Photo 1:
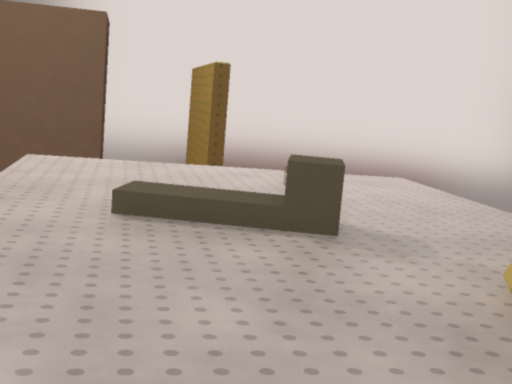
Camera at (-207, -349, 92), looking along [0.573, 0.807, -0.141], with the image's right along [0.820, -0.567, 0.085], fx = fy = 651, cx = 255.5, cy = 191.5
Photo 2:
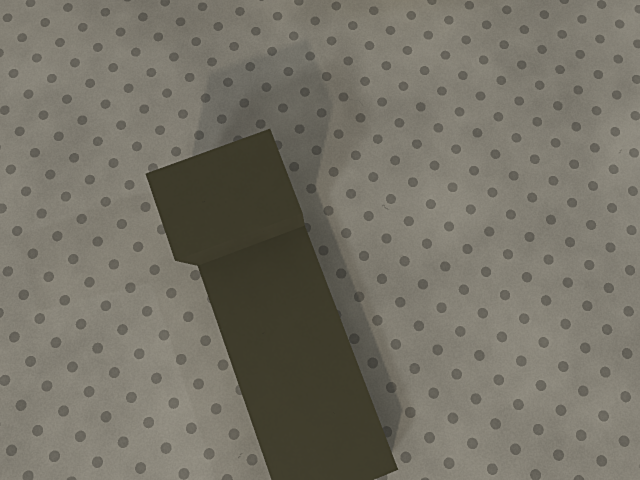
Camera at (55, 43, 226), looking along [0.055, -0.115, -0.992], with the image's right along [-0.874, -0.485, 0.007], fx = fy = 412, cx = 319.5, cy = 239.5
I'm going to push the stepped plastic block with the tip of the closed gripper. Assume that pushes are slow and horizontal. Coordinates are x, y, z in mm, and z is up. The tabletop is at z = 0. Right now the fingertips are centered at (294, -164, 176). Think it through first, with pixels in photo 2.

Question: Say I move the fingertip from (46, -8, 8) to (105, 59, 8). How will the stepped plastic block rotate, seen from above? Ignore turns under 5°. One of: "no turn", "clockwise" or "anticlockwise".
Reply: Center of mass: (267, 287)
Path: (378, 217) to (219, 274)
Looking along the push, its line passes 15 mm right of the center of mass.
Pushing on the right turns it counterclockwise.
Answer: anticlockwise
